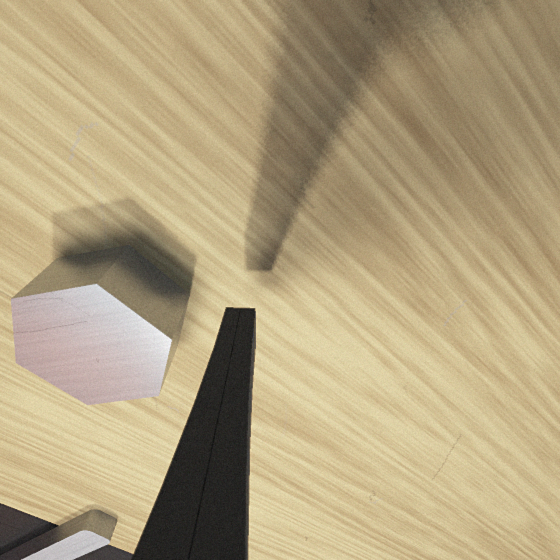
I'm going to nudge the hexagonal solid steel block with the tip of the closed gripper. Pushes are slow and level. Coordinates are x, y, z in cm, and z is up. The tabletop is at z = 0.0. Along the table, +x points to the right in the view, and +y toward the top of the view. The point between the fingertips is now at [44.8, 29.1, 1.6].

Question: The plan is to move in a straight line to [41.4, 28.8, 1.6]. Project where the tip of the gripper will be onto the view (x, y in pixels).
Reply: [113, 330]

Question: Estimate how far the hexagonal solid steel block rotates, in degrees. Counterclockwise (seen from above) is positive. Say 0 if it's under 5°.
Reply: 7
